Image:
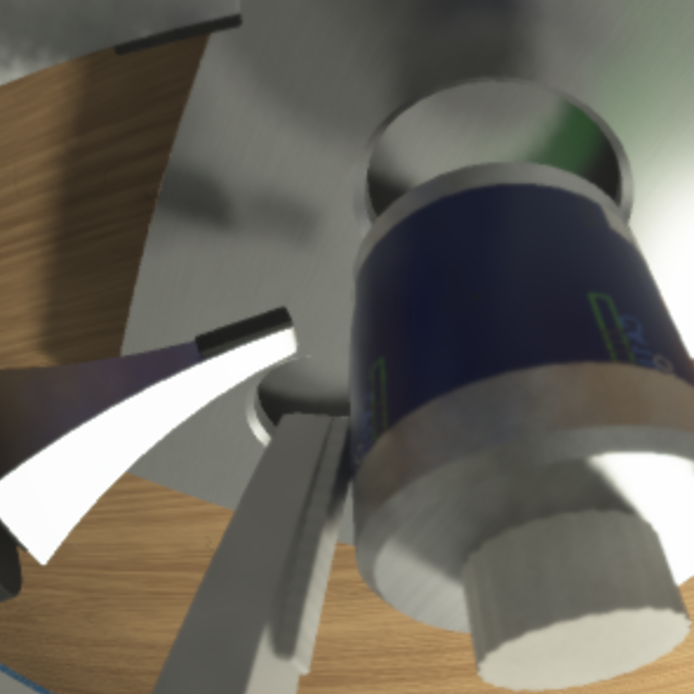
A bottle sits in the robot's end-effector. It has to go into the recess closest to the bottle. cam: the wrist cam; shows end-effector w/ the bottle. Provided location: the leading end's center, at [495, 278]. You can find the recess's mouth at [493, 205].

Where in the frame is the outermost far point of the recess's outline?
[496, 301]
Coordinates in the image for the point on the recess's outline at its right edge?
[623, 202]
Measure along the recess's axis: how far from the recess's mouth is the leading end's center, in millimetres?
24.7 mm
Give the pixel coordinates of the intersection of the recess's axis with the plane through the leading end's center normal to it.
[496, 291]
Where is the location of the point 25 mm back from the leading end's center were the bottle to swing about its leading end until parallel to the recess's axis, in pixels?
[500, 396]
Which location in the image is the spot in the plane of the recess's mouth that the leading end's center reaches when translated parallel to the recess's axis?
[493, 193]
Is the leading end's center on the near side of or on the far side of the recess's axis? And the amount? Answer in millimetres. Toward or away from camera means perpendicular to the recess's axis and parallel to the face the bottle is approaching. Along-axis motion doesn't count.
2.8 mm to the near side
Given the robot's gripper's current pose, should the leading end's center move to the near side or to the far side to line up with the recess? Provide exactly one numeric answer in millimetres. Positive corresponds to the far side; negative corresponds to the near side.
2.8
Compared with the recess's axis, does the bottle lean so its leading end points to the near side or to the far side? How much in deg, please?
1° to the far side
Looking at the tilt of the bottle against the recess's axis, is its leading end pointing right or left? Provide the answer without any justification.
left
